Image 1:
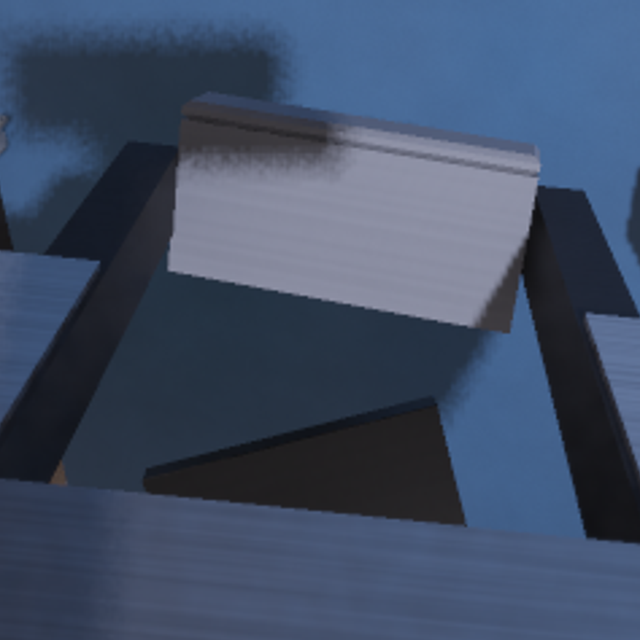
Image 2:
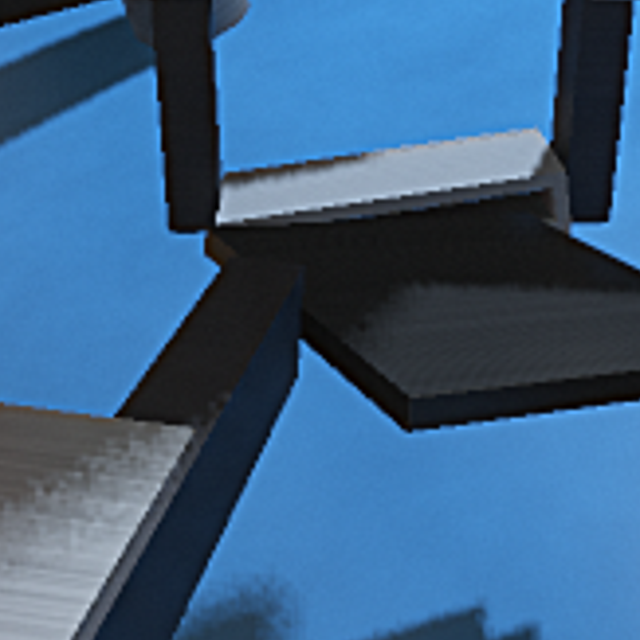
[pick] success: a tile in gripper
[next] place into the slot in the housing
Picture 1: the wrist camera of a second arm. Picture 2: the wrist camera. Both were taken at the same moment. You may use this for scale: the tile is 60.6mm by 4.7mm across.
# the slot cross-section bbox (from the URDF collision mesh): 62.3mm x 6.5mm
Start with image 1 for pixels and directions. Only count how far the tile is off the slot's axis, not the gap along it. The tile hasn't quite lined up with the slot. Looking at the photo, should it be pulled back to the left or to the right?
It should be pulled back to the right.
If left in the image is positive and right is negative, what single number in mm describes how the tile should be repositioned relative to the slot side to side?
-6.4 mm
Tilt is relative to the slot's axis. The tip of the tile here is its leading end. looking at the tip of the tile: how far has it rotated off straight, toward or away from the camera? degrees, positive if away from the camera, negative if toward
+3°
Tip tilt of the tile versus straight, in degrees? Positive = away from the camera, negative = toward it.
+3°
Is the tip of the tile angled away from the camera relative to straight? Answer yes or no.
yes
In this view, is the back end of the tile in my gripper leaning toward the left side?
No
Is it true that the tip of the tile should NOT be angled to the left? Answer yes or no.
yes
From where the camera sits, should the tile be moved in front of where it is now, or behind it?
behind
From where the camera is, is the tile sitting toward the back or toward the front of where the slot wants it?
front
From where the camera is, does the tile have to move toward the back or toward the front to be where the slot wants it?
back
